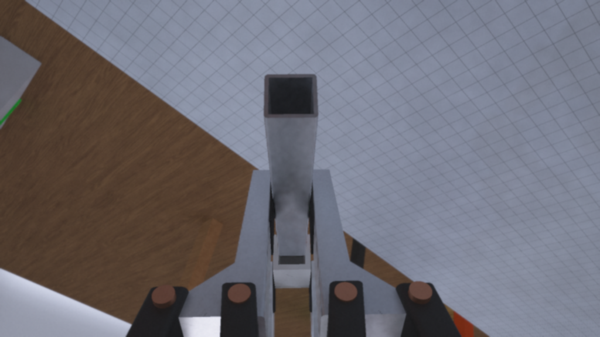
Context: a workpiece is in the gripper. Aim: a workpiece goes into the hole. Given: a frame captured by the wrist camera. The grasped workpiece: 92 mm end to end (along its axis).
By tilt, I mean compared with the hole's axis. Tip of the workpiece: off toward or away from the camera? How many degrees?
Away, 5°
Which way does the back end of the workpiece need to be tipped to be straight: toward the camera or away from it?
The back end needs to be tipped away from the camera.
